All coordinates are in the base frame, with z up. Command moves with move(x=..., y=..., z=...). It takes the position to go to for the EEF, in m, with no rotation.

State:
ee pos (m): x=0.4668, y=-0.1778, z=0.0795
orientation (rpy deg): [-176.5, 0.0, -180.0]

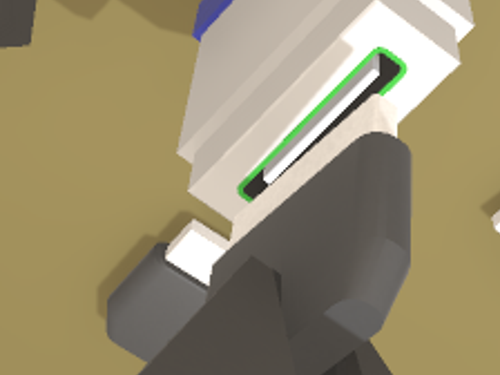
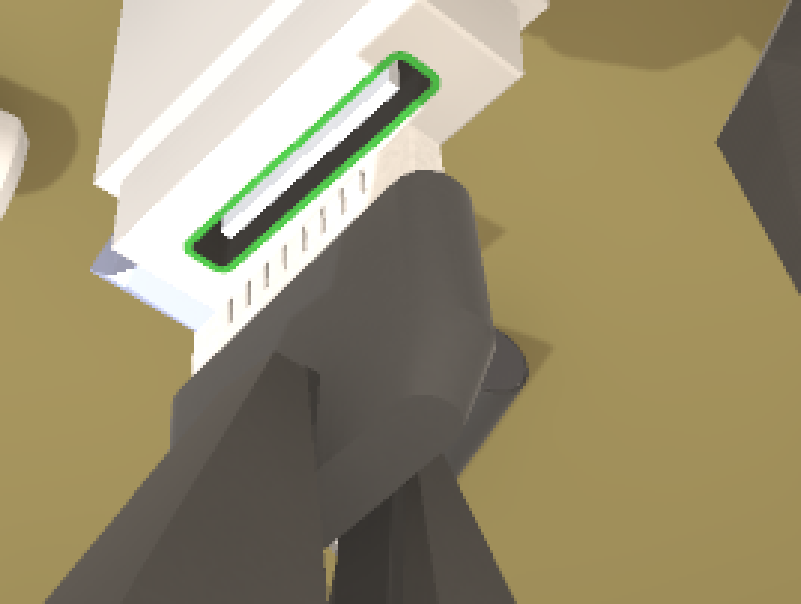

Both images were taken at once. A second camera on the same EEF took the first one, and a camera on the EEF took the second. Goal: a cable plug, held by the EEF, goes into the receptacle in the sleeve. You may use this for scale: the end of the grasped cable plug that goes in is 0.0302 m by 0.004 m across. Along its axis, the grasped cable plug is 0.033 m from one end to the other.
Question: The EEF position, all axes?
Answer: x=0.4668, y=-0.1778, z=0.0795
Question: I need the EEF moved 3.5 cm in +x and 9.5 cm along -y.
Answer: move(x=0.5018, y=-0.2728, z=0.0795)
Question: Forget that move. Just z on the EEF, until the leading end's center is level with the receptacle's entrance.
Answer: move(x=0.4668, y=-0.1778, z=0.0704)
